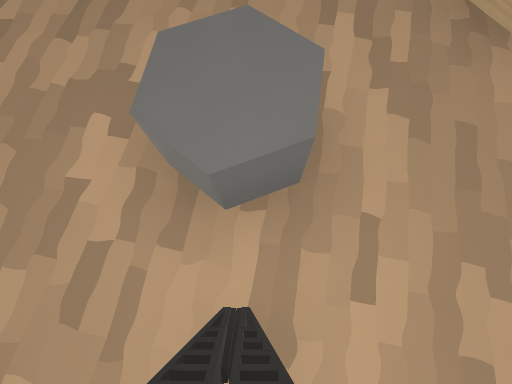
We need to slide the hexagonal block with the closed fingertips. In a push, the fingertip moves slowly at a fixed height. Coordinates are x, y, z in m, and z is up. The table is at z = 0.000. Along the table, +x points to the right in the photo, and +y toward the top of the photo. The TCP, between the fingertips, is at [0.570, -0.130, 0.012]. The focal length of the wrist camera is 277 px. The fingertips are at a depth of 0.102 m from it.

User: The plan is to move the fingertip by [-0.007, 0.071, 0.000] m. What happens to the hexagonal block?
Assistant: It slides, and turns clockwise by about 15° (seen from above).

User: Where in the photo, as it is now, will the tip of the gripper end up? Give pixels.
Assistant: [224, 141]

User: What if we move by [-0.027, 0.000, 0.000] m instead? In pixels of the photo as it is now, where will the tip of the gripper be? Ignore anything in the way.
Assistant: [162, 313]

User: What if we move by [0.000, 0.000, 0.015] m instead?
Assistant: [232, 318]
